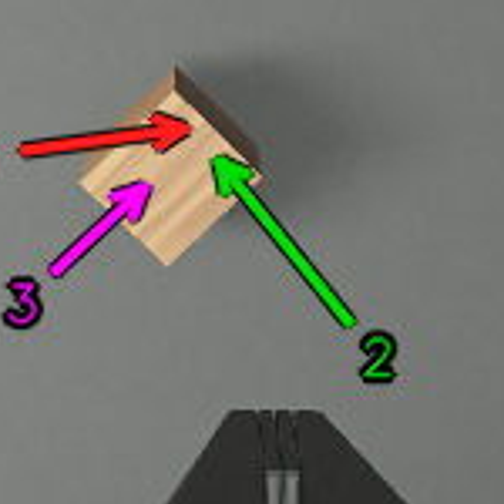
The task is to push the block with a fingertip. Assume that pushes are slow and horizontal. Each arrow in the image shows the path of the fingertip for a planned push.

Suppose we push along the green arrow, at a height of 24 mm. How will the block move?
It slides, and turns counterclockwise by about 35° (seen from above).
